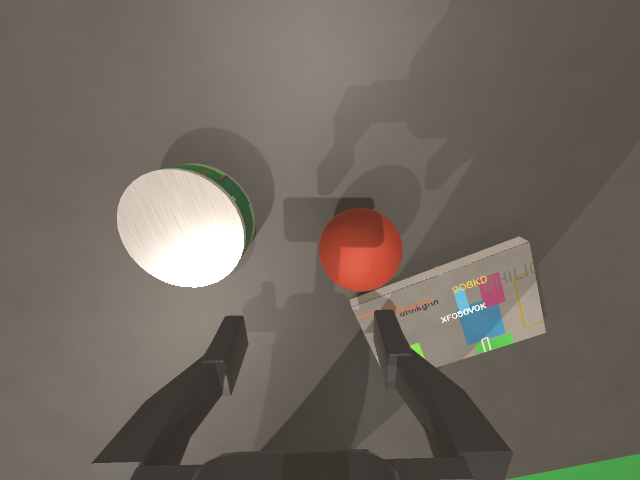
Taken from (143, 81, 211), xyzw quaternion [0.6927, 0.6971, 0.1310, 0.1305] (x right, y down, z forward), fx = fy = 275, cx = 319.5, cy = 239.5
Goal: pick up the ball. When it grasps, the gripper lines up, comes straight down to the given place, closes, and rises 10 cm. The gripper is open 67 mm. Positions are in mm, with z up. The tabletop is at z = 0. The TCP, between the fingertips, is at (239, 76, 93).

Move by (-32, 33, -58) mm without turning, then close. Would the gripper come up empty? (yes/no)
no

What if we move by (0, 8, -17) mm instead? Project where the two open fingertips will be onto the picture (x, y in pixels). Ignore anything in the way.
(267, 310) and (381, 306)

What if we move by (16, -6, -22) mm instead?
(247, 328) and (354, 324)

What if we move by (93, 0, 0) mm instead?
(259, 446) and (362, 443)

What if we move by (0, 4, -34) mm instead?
(265, 294) and (369, 290)

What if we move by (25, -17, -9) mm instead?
(226, 354) and (339, 350)

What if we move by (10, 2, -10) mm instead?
(255, 332) and (372, 328)

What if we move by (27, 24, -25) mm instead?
(297, 338) and (400, 334)
